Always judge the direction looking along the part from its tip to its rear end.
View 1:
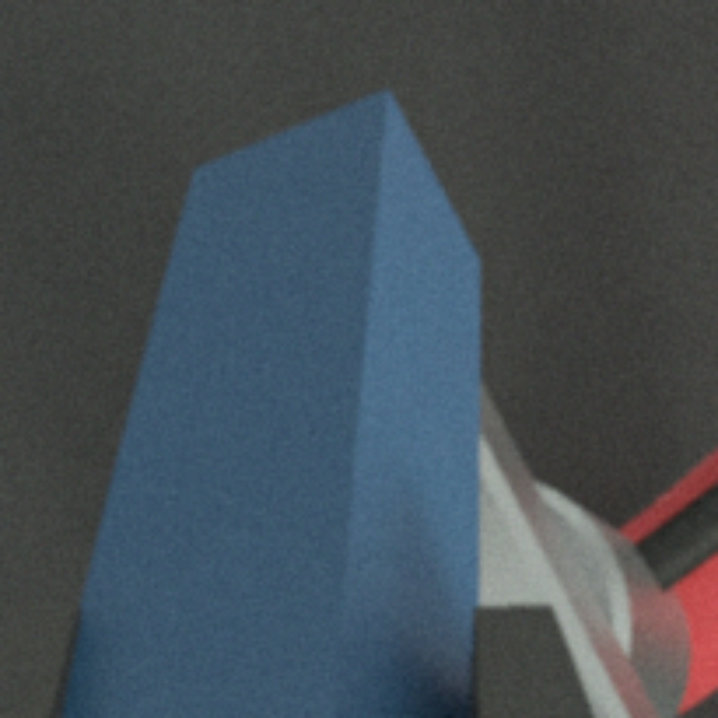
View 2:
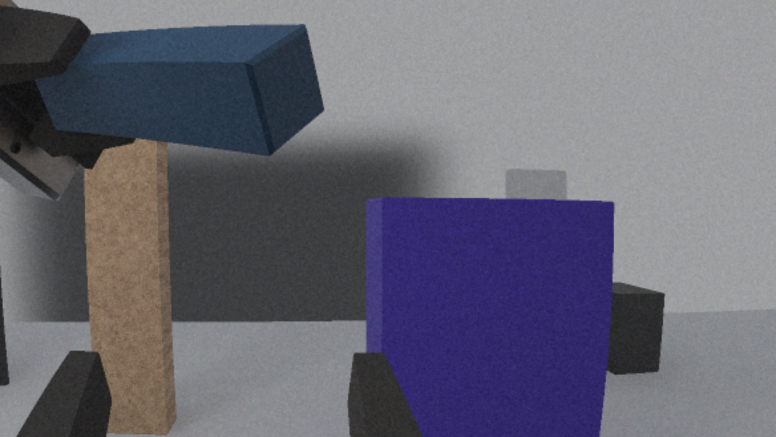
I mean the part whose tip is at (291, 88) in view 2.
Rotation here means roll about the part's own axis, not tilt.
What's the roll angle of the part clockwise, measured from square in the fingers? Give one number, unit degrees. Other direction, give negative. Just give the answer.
25

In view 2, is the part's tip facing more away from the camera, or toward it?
toward
